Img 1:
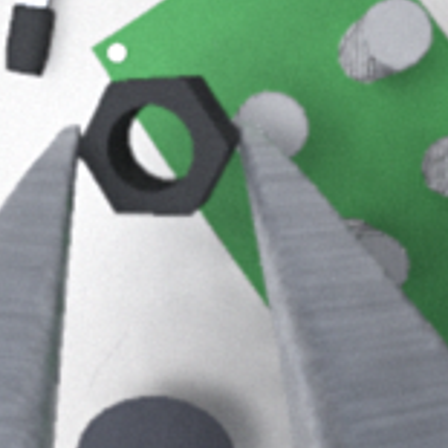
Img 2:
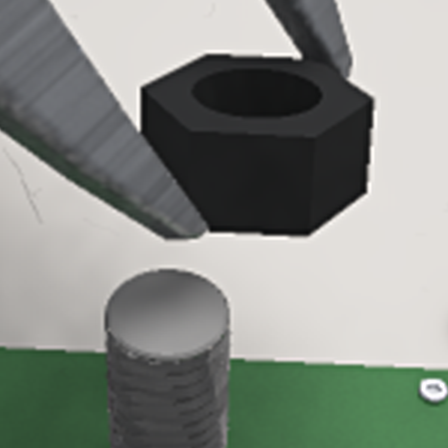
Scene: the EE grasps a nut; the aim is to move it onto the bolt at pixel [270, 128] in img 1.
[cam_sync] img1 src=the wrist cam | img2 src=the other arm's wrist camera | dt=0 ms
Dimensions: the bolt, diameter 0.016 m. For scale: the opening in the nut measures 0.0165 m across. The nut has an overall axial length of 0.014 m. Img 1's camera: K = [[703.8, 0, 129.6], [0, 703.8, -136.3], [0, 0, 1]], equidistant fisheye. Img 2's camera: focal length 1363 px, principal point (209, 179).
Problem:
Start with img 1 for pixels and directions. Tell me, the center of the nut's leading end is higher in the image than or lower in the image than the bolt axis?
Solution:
Lower

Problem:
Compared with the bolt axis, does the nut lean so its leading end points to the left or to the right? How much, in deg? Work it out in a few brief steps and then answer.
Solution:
Leading end at (170, 138)
10 mm back along its center line: (154, 146)
If it were straight, that would be at (166, 138)
The difference has a component of 11.3 px to the left
At about 5.35 px/mm, that's 11.3 / 5.35 = 2.1 mm
Its rear end leans asin(2.1 / 10) = 12° that way, so its leading end points to the right
Answer: 12° right

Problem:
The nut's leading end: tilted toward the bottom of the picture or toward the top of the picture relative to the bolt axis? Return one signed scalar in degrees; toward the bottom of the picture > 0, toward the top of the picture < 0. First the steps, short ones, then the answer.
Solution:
Leading end at (170, 138)
10 mm back along its center line: (154, 146)
If it were straight, that would be at (166, 138)
The difference has a component of 7.6 px toward the bottom of the picture
At about 5.24 px/mm, that's 7.6 / 5.24 = 1.5 mm
Its rear end leans asin(1.5 / 10) = 9° that way, so its leading end points toward the top of the picture
Answer: -9

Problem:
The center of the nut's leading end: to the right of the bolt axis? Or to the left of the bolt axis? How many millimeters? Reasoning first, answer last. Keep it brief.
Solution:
Leading end at (170, 138), bolt at (270, 128)
Gap along the axis ≈ 4.8 mm
Pushed straight on, it lands at (171, 138)
Its miss has a component of 99.1 px to the left
Scale that way ≈ 4.86 px/mm
Offset = 99.1 / 4.86 = 20.4 mm
Answer: 20.4 mm left
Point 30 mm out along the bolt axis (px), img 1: (282, 124)
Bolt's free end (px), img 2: (167, 310)
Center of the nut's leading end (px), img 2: (253, 188)
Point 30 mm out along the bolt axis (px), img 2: (166, 119)
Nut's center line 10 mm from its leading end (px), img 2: (255, 118)
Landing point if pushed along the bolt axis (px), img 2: (251, 215)

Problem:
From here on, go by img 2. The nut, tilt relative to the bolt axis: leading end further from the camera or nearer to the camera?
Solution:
Nearer
